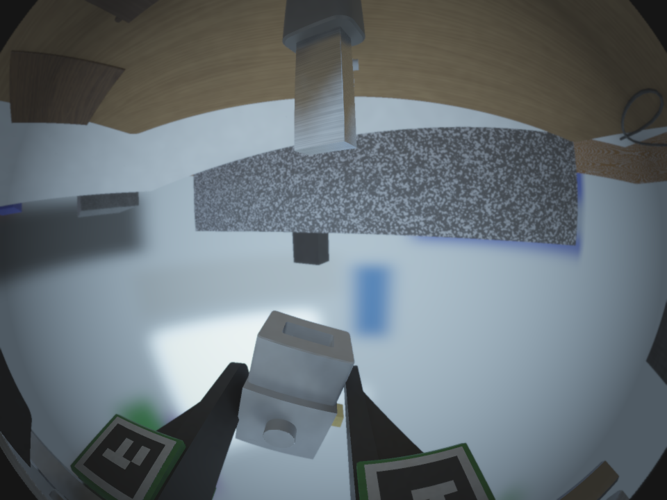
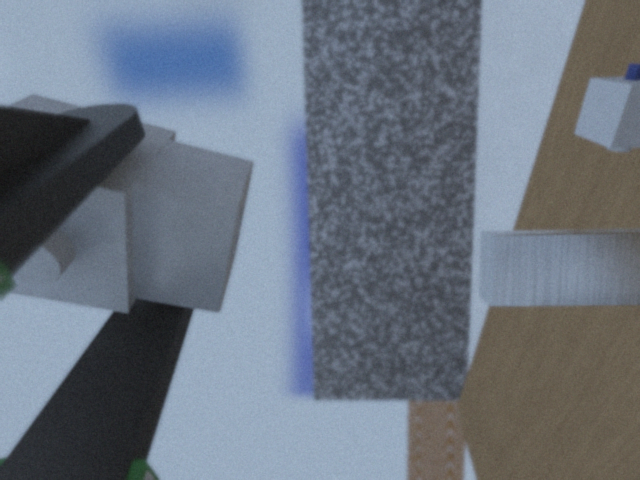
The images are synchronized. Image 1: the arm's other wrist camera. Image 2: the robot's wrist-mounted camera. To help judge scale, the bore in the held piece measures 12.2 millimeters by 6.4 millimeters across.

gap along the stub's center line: 40.5 mm
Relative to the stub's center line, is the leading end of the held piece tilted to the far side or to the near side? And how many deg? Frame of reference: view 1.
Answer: far side, 1°
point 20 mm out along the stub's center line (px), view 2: (362, 269)
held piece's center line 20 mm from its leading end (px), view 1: (289, 393)
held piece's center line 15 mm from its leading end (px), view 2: (142, 216)
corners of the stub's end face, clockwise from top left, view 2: (480, 231), (494, 234), (492, 306), (478, 297)
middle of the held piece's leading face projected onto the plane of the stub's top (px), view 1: (301, 153)
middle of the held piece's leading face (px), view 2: (237, 237)
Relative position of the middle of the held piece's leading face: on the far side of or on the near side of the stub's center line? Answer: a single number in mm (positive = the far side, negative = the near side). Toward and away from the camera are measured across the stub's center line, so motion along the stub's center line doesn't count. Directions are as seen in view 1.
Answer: 3.2
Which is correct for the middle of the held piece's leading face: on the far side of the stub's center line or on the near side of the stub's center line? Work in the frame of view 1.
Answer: far side
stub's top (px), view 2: (486, 267)
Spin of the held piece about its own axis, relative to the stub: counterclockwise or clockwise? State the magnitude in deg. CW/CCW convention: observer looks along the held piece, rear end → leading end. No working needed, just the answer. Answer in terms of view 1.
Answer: clockwise, 29°
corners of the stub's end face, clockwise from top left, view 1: (293, 150), (344, 141), (357, 148), (309, 155)
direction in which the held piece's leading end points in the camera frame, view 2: [0.96, 0.22, 0.18]
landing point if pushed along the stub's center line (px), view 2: (487, 232)
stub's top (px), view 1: (325, 148)
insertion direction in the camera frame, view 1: [-0.02, -0.99, -0.16]
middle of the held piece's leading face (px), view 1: (309, 334)
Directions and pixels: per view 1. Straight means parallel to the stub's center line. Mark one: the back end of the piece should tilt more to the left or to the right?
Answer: right
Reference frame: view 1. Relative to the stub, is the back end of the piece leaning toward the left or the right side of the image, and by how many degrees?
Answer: Toward the left side, 19 degrees
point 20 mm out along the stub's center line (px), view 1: (327, 249)
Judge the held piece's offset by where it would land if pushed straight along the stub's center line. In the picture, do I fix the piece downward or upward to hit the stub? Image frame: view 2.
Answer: Fix it downward in the picture.
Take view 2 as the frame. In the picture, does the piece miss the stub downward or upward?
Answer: It misses upward in the picture.
